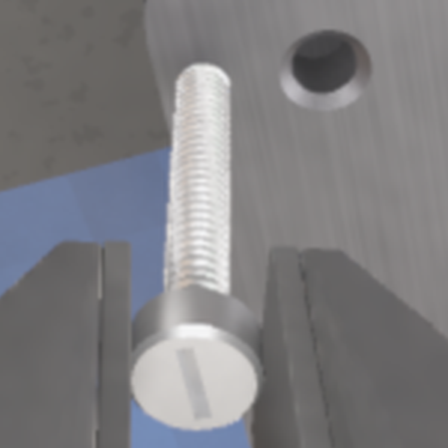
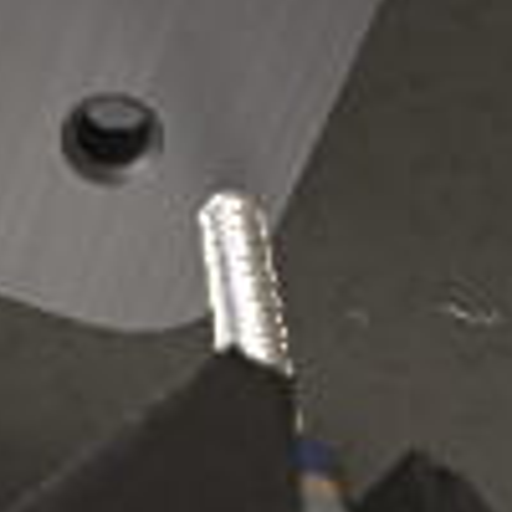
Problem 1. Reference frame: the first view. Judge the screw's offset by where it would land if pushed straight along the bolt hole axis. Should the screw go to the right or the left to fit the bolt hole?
It should go to the right.

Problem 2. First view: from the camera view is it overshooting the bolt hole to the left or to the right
to the left

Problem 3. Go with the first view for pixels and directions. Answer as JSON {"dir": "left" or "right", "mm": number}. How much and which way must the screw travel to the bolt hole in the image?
{"dir": "right", "mm": 9.3}

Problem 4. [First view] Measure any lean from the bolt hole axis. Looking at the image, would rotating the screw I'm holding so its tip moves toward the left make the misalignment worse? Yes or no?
No
